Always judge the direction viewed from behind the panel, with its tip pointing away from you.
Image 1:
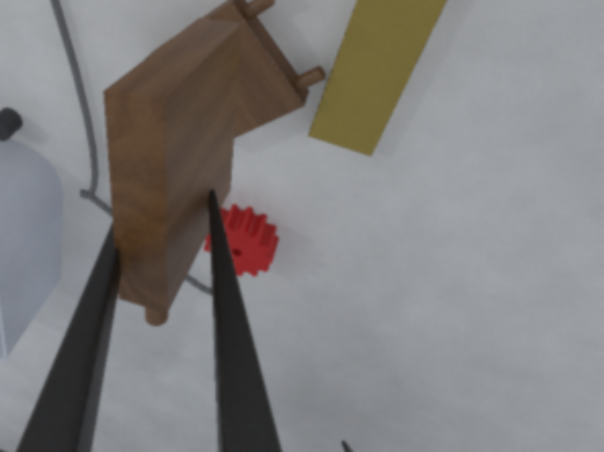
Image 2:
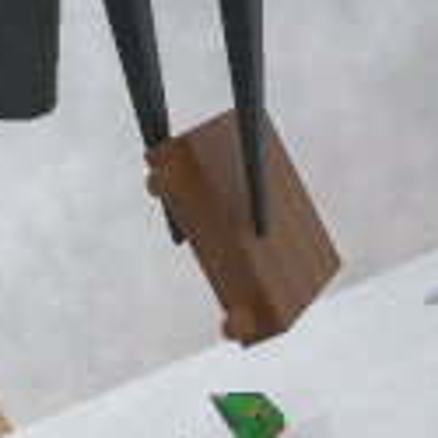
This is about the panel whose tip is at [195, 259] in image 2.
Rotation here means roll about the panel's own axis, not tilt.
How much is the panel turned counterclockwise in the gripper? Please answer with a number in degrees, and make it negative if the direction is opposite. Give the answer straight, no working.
-20
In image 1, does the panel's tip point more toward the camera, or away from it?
Away
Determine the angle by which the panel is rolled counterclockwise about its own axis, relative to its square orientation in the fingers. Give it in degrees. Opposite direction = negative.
-20
